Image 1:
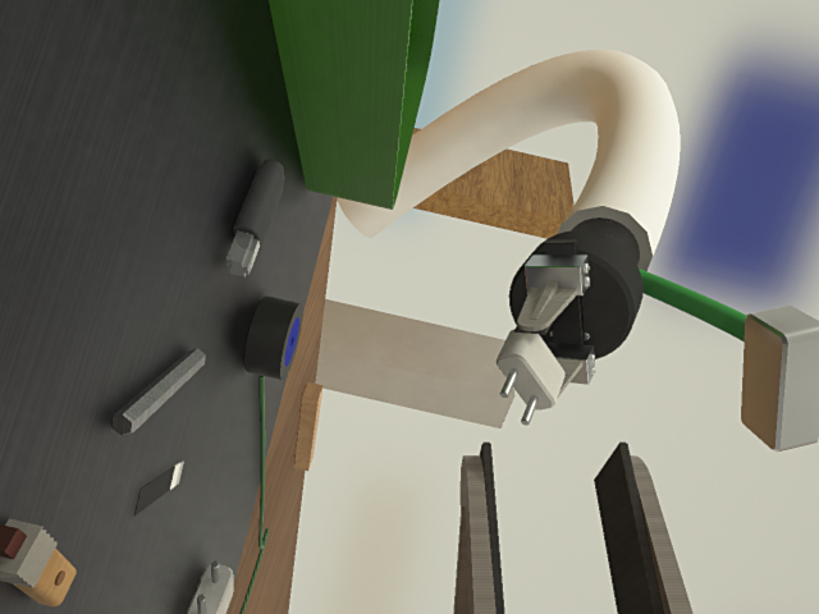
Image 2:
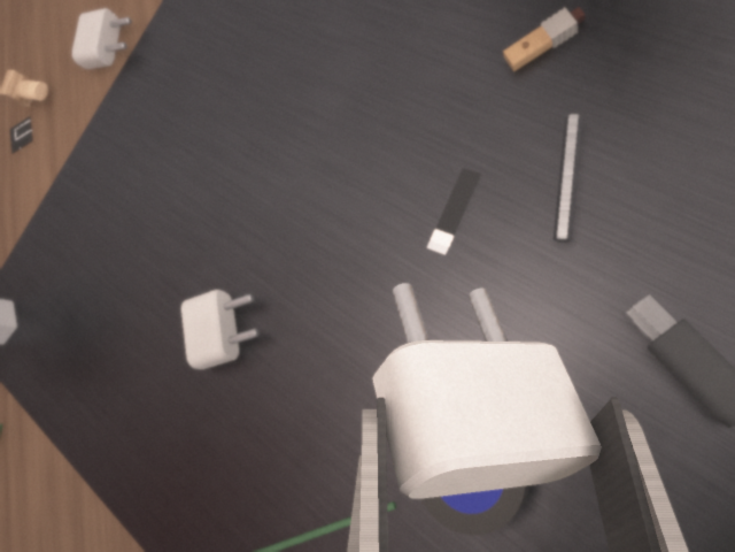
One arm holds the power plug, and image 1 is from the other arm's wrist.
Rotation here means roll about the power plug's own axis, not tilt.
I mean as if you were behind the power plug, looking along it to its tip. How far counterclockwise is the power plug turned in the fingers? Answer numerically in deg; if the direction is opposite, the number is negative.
-22
